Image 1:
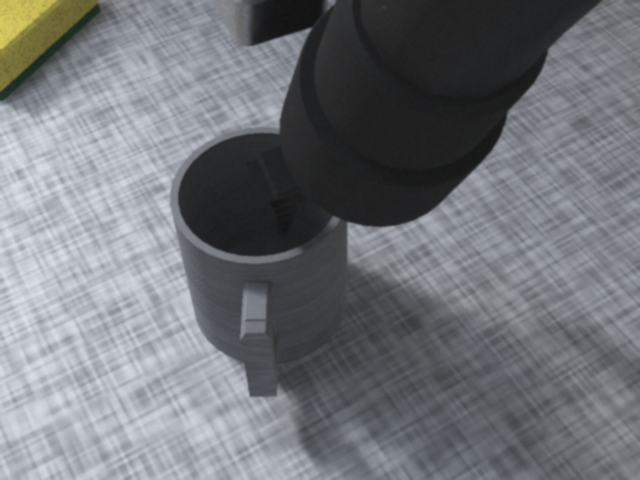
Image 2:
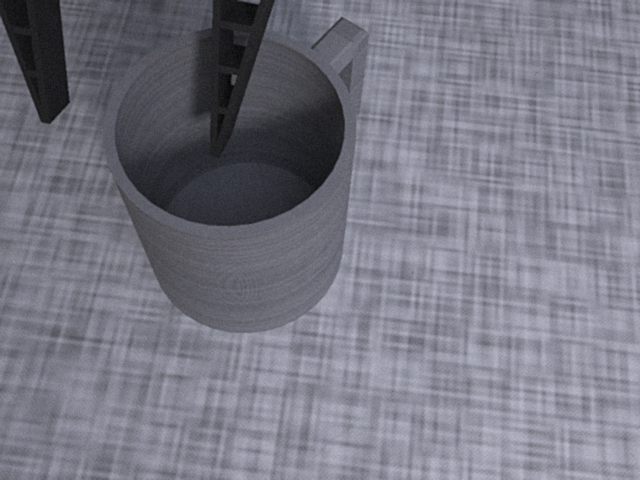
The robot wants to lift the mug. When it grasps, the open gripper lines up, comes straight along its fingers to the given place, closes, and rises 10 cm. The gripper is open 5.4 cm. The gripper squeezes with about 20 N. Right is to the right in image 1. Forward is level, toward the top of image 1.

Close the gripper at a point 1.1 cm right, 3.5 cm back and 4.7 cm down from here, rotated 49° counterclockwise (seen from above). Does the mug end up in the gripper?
No.
